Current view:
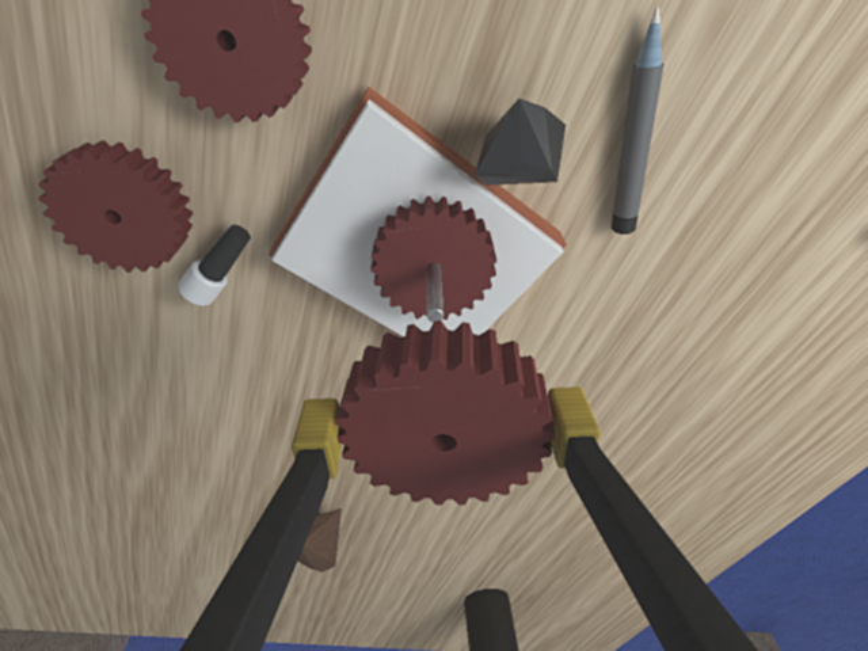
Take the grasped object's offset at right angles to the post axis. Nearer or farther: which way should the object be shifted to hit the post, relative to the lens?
Farther
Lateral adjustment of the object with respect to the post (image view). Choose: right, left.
Left
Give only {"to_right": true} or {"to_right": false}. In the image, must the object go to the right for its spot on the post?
{"to_right": false}
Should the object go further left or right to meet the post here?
left
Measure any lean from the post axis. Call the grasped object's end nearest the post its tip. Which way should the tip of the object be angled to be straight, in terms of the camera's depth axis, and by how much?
Away from the camera, 1.8°
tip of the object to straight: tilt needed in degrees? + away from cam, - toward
+1.8°
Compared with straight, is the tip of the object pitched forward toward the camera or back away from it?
The tip is pitched forward toward the camera.
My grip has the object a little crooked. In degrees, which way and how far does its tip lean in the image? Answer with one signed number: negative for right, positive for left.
-3.5°
